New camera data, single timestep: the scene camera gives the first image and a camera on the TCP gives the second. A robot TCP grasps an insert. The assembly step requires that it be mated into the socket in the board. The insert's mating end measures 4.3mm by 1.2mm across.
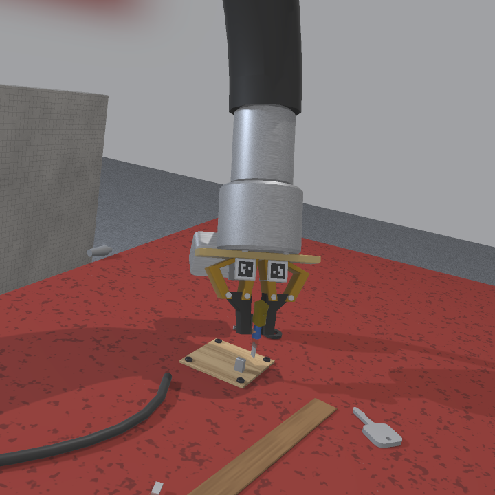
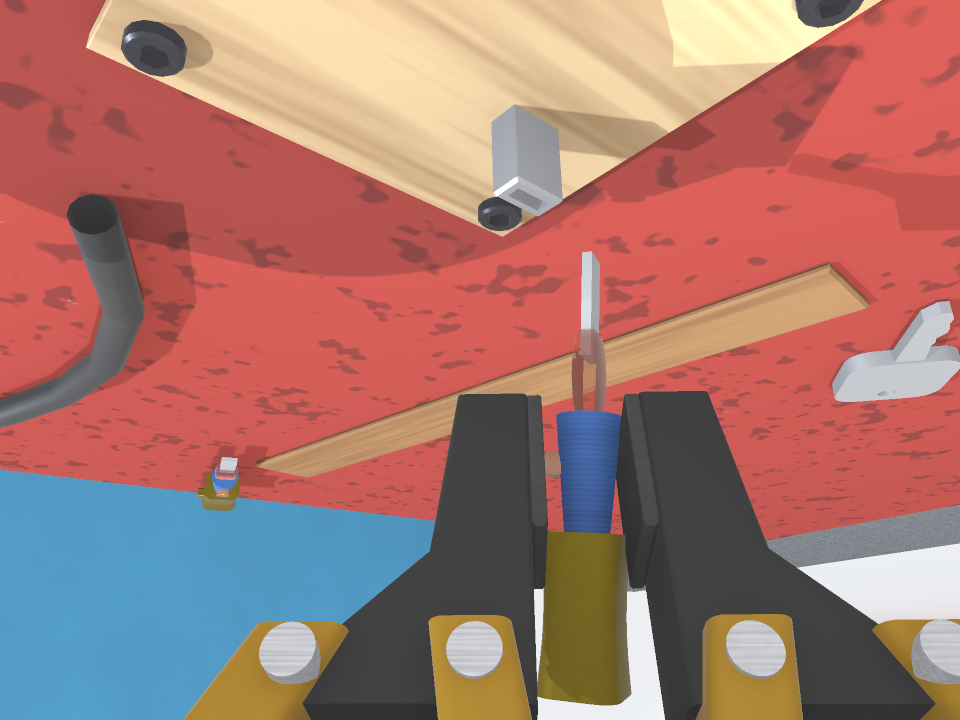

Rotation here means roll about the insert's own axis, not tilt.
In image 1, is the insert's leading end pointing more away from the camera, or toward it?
away
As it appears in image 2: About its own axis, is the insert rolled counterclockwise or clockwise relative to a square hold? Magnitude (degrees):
18° counterclockwise
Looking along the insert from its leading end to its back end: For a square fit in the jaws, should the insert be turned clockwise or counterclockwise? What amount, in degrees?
18° counterclockwise
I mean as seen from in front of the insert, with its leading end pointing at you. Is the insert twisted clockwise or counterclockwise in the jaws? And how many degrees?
18° clockwise
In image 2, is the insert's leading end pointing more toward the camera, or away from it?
away
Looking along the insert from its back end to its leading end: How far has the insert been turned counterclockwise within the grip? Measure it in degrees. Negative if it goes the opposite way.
18
